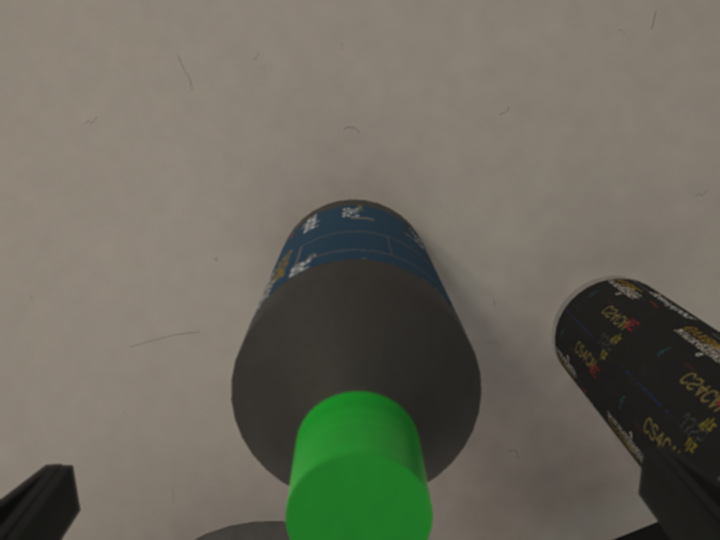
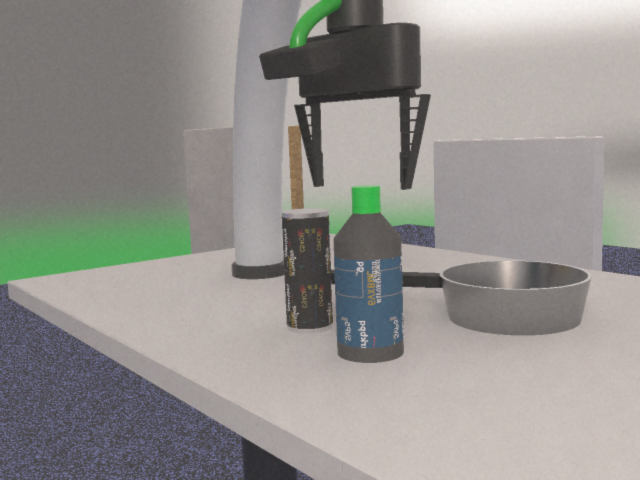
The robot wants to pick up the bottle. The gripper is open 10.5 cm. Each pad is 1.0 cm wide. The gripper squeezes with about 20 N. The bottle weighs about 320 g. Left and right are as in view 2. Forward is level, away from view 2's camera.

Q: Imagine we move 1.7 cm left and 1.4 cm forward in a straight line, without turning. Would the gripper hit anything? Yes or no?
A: No
